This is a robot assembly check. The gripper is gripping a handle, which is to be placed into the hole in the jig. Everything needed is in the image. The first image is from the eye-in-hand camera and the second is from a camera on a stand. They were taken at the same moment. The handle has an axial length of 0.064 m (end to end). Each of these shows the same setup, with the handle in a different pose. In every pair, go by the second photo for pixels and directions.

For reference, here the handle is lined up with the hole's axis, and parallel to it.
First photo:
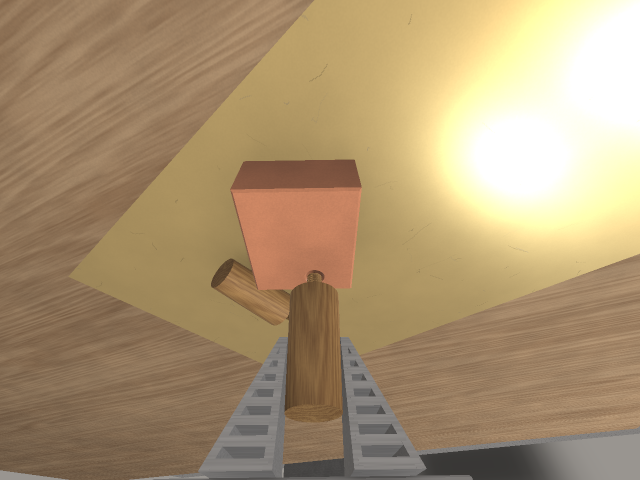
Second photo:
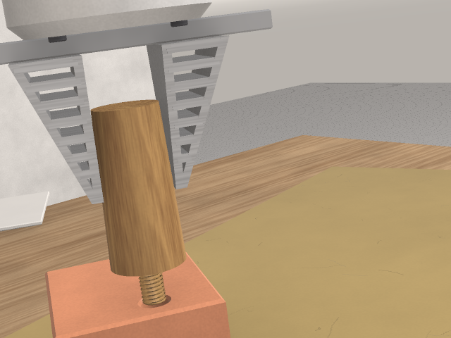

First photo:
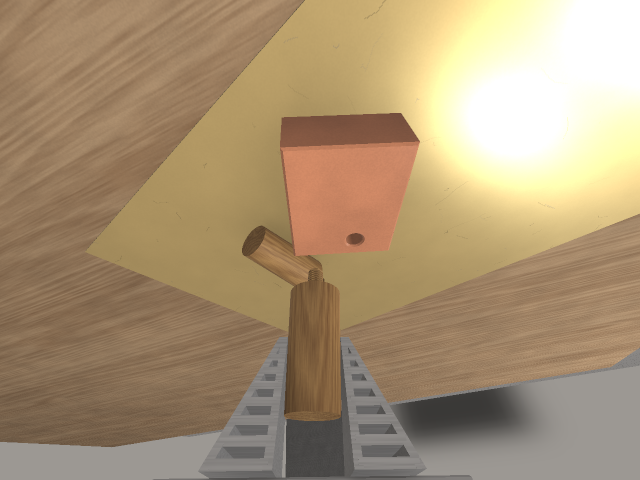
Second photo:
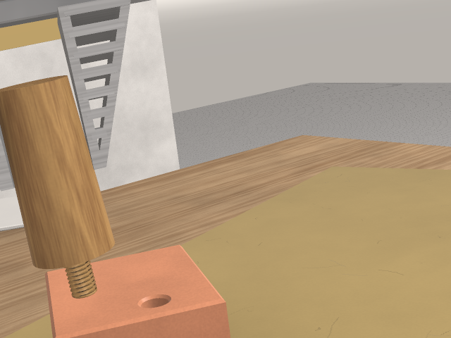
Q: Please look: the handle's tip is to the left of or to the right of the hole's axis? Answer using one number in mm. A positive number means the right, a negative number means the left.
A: -20.7
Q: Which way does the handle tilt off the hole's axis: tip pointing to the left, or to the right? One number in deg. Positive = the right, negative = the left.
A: 4
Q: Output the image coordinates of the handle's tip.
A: (84, 293)
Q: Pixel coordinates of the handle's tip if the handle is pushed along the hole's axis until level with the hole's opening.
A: (91, 328)
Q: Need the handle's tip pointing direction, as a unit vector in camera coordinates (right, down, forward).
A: [0.20, 0.96, 0.22]
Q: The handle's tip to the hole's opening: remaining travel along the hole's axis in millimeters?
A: 11.6 mm

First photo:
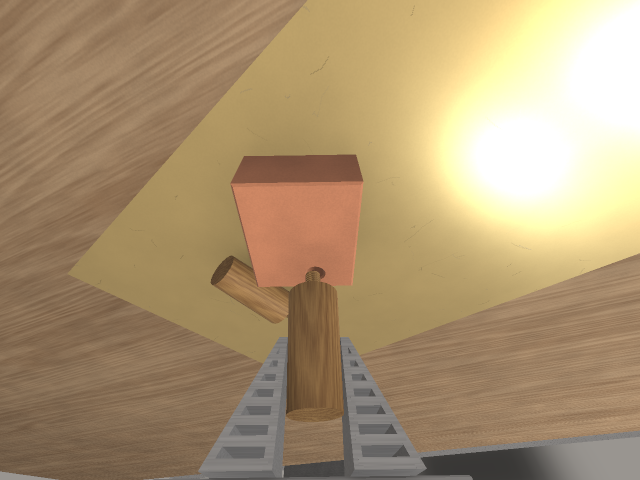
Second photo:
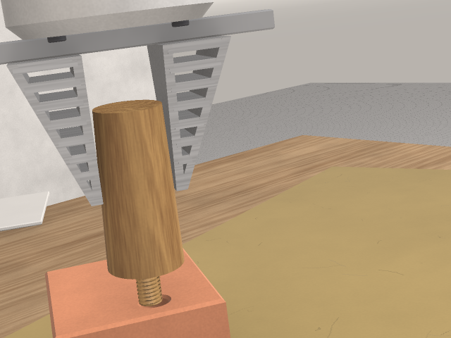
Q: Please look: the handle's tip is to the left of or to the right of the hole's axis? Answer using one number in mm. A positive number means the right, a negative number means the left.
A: -1.2
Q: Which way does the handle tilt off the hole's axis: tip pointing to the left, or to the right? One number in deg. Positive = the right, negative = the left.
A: -2
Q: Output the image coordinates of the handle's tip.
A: (150, 301)
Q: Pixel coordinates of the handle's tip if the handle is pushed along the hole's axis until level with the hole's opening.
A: (150, 302)
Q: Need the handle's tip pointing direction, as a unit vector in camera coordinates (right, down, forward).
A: [0.08, 0.96, 0.26]
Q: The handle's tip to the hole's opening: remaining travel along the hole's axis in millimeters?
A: 0.4 mm
